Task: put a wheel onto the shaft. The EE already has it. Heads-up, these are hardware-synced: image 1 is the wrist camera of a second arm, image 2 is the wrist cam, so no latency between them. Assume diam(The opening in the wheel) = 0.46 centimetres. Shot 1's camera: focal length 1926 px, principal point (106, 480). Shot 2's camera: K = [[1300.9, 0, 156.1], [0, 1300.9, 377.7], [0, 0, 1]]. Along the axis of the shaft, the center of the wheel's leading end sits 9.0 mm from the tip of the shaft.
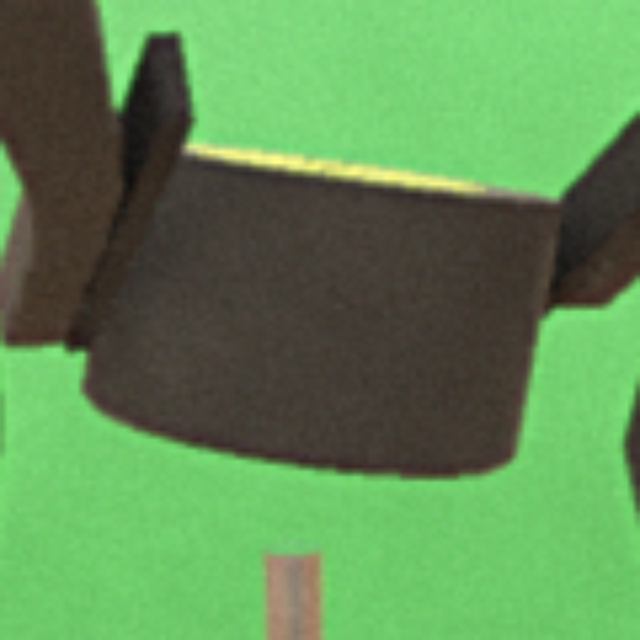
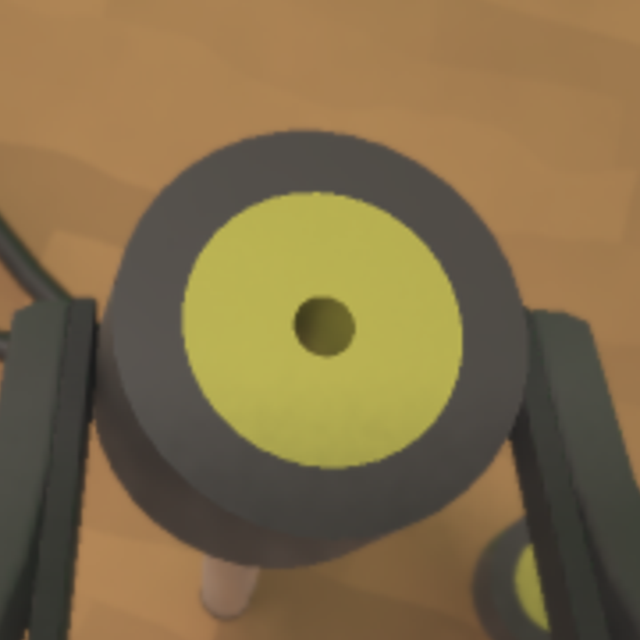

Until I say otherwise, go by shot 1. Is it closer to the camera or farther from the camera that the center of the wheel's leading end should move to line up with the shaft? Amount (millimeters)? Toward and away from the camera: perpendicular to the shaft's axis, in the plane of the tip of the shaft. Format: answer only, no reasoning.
1 mm farther

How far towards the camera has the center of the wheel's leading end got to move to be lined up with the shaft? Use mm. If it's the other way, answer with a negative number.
-1

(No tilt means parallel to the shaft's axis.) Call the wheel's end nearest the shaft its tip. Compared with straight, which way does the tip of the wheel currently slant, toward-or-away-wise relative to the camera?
Toward the camera

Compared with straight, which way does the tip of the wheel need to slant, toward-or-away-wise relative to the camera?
Away from the camera

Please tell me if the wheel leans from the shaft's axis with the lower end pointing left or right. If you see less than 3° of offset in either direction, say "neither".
left

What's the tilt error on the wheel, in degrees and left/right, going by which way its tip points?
9° left
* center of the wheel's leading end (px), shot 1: (295, 428)
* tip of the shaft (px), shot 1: (292, 547)
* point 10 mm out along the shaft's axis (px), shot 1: (290, 410)
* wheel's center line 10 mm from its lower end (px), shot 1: (317, 287)
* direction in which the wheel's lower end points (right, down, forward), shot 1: [-0.13, 0.97, 0.21]
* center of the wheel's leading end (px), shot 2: (267, 389)
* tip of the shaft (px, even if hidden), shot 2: (263, 402)
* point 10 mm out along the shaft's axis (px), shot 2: (269, 372)
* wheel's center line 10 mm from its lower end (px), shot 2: (296, 357)
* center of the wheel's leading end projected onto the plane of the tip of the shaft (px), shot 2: (262, 415)
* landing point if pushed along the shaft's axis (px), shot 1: (296, 551)
